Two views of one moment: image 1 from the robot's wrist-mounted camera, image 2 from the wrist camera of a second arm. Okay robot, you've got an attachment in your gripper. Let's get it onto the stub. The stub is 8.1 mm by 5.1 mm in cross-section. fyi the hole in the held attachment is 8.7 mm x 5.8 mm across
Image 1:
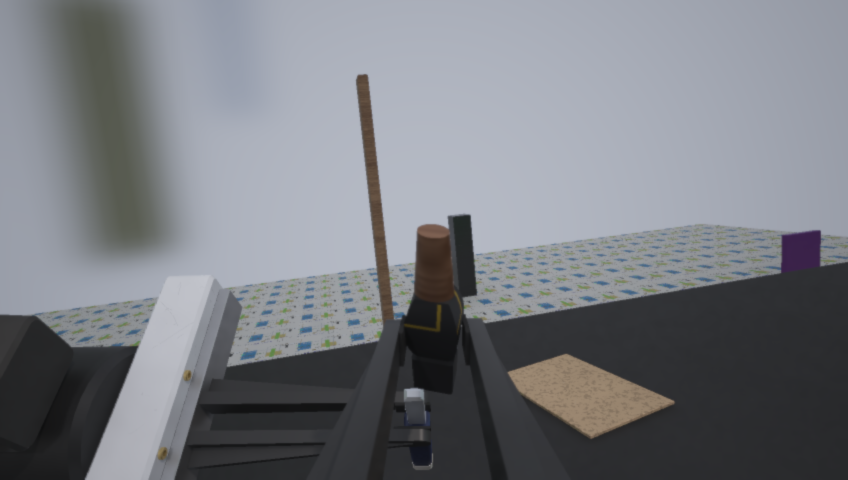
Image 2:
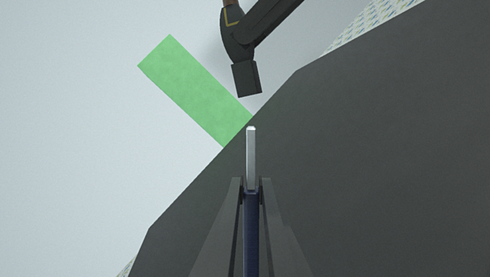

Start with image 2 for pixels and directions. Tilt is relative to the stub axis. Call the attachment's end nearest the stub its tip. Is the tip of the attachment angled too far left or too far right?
Too far right
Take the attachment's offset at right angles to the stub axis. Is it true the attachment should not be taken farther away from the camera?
Yes
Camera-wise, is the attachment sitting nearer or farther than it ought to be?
farther
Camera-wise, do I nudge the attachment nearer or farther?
nearer
